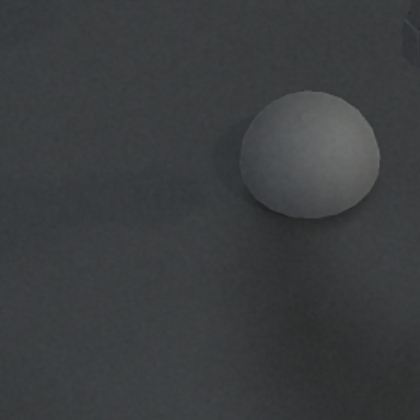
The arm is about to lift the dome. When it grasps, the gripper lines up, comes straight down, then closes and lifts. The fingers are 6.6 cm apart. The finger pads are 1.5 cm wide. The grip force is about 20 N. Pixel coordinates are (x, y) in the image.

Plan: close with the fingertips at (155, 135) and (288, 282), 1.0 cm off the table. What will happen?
The fingers miss it, and close on air.
